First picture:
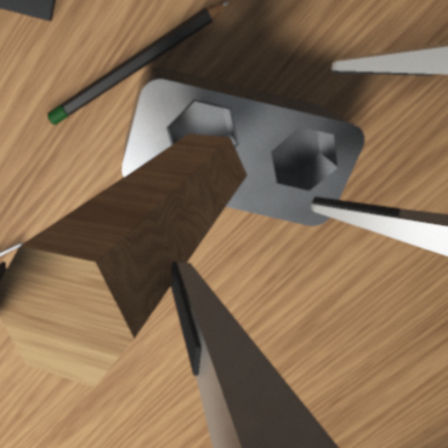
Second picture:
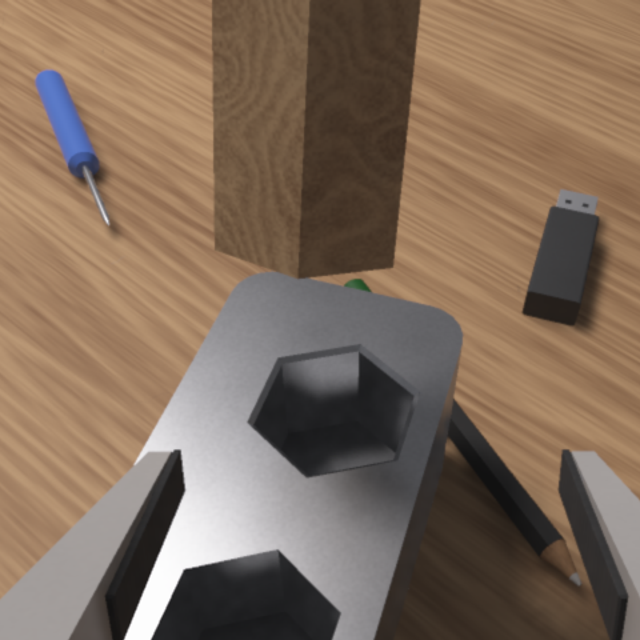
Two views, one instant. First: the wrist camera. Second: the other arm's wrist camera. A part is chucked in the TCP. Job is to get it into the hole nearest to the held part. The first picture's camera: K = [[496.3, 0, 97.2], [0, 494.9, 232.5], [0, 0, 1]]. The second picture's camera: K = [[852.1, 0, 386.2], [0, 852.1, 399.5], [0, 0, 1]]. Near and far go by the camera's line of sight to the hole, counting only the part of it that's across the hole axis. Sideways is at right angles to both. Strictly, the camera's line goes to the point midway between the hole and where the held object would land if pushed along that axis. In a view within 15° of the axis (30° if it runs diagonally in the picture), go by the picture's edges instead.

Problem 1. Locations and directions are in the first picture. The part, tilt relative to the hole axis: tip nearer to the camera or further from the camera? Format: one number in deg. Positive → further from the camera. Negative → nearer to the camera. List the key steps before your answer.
Tip at (206, 170)
50 mm back along its center line: (165, 210)
If it were straight, that would be at (227, 222)
The difference has a component of 31.0 px nearer to the camera
At about 3.15 px/mm, that's 31.0 / 3.15 = 9.8 mm
Its back end leans asin(9.8 / 50) = 11° that way, so its tip points further from the camera
Answer: +11
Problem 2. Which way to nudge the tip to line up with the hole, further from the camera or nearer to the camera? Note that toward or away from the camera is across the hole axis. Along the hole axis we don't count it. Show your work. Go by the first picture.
The first picture: tip at (206, 170), hole at (202, 135)
The second picture: tip at (309, 241), hole at (335, 406)
Let g be the gap along the axis, d the offset away from the first picture's camera, and s the offset to the right in the first picture
s ≈ -4.3 mm
In the first picture it looks 12.1 mm out along the axis: 0.27 g + 0.96 d + 0.03 s = 12.1
In the second picture it looks 25.8 mm out along the axis: 0.61 g - 0.29 d - 0.73 s = 25.8
Solving: g = 38.1 mm, d = 2.0 mm
Answer: Nearer
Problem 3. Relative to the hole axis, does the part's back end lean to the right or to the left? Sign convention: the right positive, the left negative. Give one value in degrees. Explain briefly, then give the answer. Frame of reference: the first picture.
Tip at (206, 170)
50 mm back along its center line: (165, 210)
If it were straight, that would be at (227, 222)
The difference has a component of 52.1 px to the left
At about 3.49 px/mm, that's 52.1 / 3.49 = 14.9 mm
Its back end leans asin(14.9 / 50) = 17° that way, so its tip points to the right
Answer: -17
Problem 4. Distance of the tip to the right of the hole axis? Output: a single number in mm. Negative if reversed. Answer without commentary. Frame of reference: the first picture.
-4.3
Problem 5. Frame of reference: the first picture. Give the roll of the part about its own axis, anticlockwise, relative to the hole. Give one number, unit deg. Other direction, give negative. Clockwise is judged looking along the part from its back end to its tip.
+12
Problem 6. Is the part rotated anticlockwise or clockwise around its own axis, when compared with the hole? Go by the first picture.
Anticlockwise
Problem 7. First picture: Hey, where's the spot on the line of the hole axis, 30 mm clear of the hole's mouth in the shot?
(211, 154)
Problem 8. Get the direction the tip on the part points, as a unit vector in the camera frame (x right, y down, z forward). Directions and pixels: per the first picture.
[0.42, -0.35, 0.84]
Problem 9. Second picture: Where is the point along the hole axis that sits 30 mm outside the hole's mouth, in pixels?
(333, 292)
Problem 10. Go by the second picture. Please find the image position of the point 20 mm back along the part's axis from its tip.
(316, 108)
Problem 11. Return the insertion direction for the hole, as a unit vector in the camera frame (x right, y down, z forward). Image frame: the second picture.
[-0.04, 0.62, 0.78]
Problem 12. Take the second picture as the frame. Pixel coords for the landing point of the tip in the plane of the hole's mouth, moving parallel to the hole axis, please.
(316, 393)
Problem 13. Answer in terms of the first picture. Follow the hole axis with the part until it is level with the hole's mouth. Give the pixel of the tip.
(195, 144)
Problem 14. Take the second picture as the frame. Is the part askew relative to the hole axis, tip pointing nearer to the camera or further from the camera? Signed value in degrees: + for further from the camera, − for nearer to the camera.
-20
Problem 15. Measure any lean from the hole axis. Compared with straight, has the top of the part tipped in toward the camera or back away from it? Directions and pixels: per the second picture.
It has tipped 20 degrees back away from the camera.
